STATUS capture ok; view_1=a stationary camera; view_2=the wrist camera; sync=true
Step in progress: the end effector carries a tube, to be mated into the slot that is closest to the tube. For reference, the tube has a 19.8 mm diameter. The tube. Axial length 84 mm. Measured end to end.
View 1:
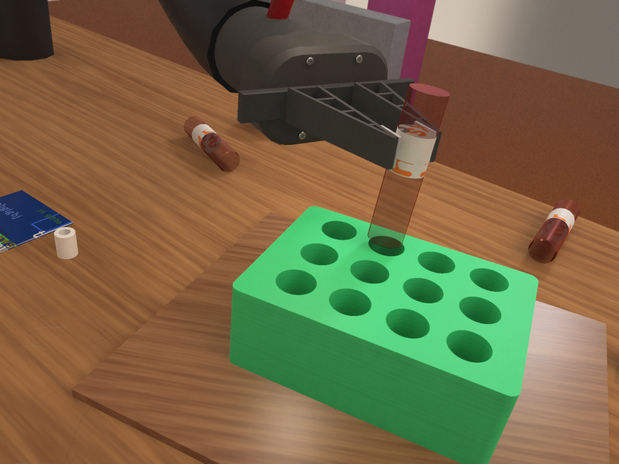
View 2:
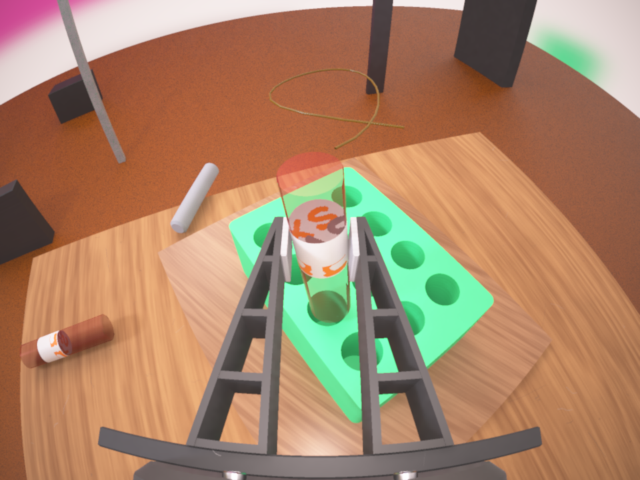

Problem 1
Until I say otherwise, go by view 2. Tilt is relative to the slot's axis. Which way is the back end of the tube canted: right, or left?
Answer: It's canted left.
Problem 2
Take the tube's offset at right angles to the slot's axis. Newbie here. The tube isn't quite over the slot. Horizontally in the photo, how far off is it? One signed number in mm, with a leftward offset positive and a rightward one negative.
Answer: -1.7 mm
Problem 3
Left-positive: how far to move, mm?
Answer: 1.7 mm
